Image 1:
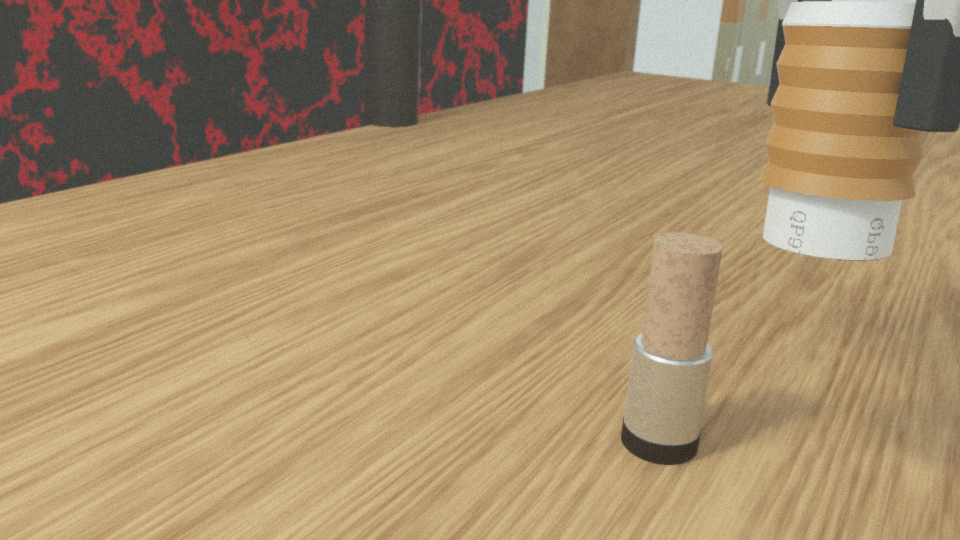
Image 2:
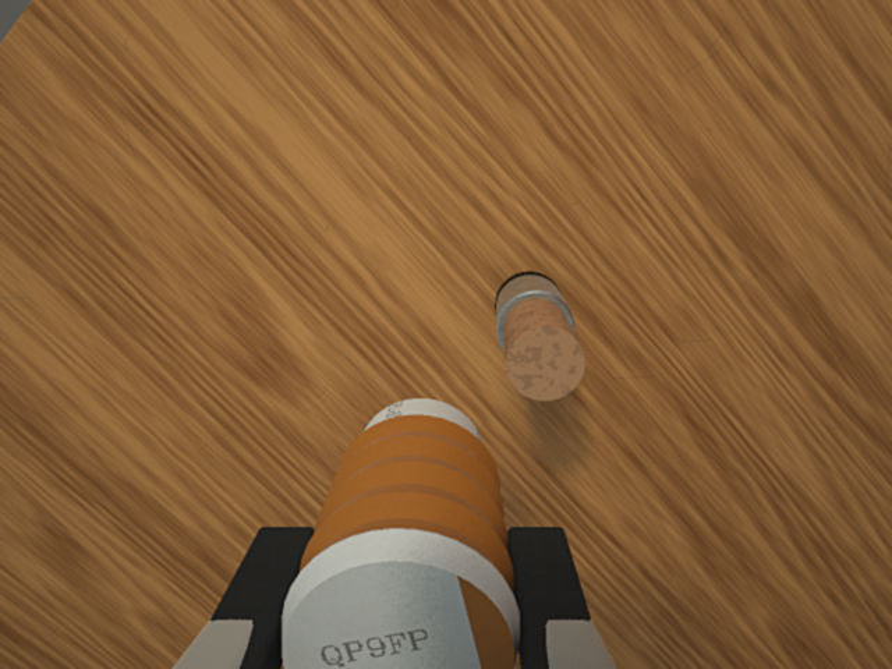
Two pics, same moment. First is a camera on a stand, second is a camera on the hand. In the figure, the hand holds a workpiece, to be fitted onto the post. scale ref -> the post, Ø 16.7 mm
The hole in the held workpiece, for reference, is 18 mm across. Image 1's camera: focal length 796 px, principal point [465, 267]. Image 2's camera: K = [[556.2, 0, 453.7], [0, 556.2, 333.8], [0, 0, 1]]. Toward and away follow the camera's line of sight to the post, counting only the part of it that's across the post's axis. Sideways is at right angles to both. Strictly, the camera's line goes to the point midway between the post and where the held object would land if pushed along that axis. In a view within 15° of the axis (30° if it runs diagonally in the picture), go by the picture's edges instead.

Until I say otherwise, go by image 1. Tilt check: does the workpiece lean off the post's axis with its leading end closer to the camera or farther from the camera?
Closer
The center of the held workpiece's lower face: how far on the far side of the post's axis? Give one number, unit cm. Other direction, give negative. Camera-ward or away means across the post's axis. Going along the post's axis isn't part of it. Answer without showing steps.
-0.98
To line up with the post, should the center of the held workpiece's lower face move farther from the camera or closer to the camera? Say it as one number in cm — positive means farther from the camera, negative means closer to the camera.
0.98
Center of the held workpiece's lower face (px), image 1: [825, 244]
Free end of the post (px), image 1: [688, 243]
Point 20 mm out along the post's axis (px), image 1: [699, 164]
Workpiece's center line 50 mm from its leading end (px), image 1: [865, 9]
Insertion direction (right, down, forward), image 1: [-0.04, 0.93, 0.35]
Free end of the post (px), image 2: [545, 364]
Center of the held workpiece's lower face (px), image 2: [421, 455]
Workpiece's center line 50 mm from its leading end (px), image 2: [399, 652]
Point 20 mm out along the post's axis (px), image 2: [555, 400]
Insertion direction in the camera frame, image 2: [0.07, -0.27, 0.96]
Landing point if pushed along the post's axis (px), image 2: [425, 439]
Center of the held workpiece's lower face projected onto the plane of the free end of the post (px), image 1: [818, 276]
